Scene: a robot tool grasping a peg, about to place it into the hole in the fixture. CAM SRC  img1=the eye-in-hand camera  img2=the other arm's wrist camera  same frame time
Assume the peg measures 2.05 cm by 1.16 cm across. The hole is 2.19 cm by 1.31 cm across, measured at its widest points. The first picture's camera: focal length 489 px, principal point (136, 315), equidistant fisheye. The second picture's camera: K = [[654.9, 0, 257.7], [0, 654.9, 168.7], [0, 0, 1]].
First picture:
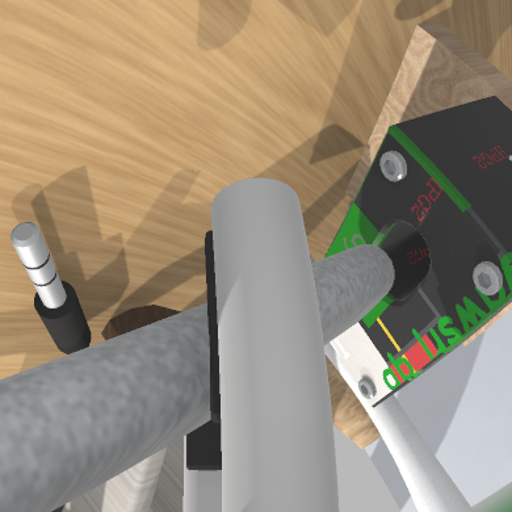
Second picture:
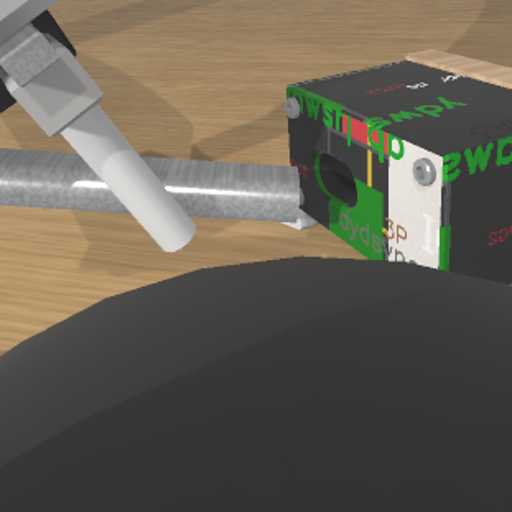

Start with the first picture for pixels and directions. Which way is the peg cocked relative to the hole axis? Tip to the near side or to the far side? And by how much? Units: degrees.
Far side, 28 degrees

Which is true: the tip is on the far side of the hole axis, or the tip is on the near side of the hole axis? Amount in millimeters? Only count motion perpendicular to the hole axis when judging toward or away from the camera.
Far side, 1.1 mm

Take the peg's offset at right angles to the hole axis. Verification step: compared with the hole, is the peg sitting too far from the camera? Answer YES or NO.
YES

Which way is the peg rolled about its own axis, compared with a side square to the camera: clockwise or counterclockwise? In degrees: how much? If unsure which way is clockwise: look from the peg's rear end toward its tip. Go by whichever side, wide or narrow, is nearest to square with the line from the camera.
Counterclockwise, 16 degrees
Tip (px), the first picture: (354, 286)
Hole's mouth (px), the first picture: (395, 265)
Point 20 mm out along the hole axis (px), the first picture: (329, 300)
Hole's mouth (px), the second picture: (332, 180)
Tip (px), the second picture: (296, 194)
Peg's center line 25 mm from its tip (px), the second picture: (203, 188)
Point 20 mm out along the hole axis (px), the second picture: (268, 198)
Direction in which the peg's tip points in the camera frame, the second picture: [1.00, 0.06, 0.02]
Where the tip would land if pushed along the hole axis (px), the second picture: (334, 183)
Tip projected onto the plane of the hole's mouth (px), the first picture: (392, 265)
